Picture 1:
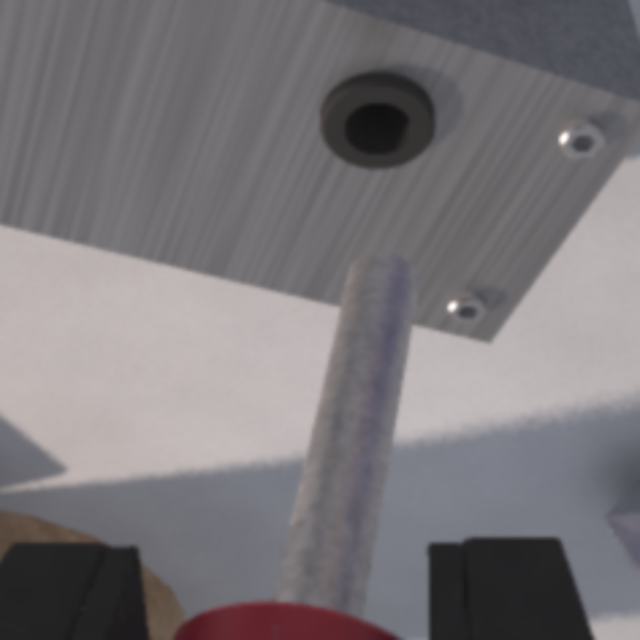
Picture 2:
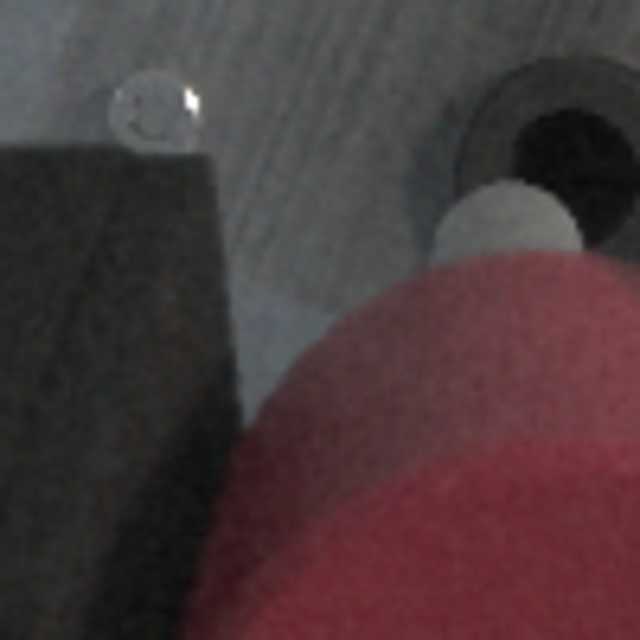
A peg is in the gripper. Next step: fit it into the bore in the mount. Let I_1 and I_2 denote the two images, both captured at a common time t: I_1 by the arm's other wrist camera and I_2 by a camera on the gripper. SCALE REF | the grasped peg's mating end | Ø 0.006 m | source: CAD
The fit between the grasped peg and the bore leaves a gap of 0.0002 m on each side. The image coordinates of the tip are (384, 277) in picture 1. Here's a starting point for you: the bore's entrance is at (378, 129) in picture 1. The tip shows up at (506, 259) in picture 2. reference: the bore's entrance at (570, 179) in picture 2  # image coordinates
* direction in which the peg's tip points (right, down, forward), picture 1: [0.14, -0.71, 0.69]
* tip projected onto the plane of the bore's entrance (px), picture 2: (566, 163)

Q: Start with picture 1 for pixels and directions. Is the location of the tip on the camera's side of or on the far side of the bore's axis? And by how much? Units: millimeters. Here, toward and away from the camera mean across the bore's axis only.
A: 0.7 mm to the far side

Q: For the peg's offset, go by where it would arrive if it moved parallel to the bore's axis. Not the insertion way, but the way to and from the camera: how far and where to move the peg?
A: 0.7 mm closer to the camera
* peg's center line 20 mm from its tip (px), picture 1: (343, 482)
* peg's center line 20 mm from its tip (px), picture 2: (517, 413)

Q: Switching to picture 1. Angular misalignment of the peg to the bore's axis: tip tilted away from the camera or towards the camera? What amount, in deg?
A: 0°
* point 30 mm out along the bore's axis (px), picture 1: (384, 387)
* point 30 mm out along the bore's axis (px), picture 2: (461, 363)

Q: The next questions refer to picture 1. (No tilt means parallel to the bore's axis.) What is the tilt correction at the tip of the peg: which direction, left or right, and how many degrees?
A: Left, 10°

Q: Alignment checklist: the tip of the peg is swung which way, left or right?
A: right
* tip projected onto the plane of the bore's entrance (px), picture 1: (380, 135)

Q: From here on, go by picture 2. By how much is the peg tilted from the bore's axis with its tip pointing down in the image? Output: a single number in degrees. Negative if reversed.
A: 0
